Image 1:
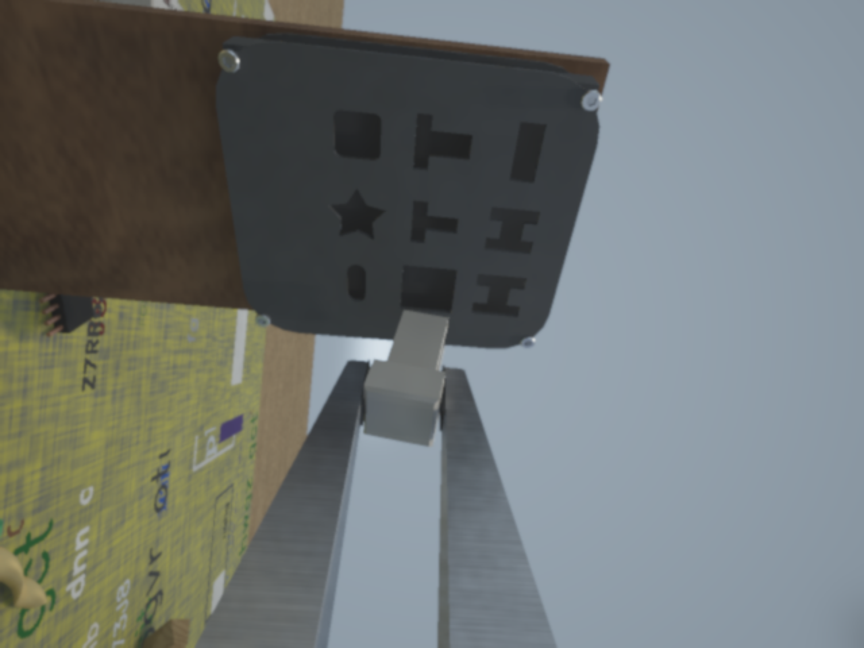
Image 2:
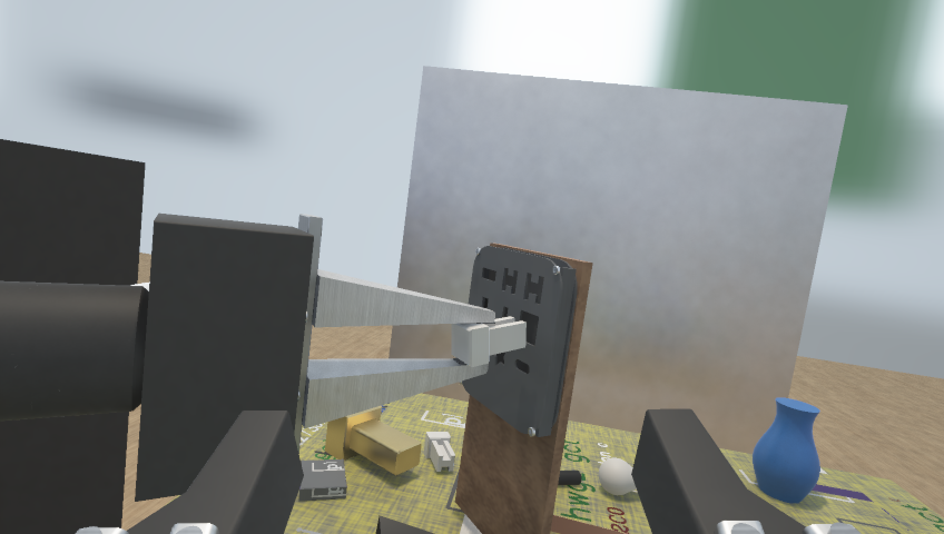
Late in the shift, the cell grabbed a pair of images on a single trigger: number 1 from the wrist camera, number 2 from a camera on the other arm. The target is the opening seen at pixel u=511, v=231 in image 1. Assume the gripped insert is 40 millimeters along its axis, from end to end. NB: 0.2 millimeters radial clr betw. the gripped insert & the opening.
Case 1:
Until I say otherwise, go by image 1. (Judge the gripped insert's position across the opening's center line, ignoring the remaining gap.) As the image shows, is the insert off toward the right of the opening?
No
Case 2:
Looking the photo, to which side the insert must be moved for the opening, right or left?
Right
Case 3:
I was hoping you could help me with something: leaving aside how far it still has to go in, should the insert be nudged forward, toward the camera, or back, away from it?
forward
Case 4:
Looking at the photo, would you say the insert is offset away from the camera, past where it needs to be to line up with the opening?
Yes
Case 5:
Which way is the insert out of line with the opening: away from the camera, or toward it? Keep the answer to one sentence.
It is out of line away from the camera.
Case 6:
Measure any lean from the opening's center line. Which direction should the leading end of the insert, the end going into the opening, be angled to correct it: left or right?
left
